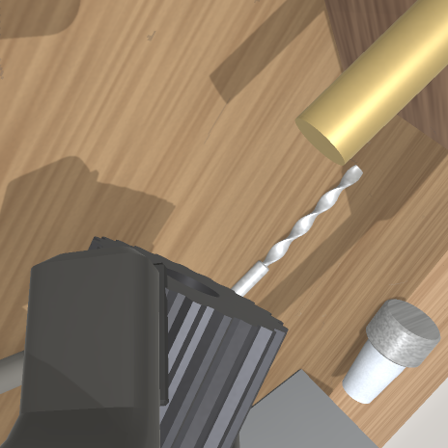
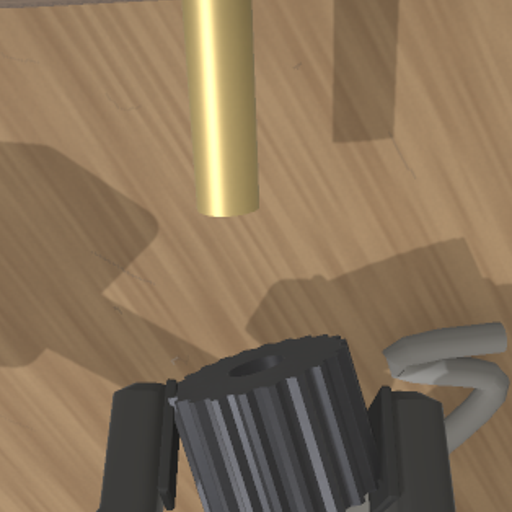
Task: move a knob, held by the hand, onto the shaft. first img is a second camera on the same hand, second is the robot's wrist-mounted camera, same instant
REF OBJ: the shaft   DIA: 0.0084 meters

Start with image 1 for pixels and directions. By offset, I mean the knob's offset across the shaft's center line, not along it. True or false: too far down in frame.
True

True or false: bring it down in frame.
False

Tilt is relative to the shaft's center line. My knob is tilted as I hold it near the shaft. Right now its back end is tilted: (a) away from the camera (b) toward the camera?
a

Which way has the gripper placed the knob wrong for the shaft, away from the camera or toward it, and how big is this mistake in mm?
Away from the camera, 2.5 mm.

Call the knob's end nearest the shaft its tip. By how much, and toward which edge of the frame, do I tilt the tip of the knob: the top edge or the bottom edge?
20° toward the bottom edge
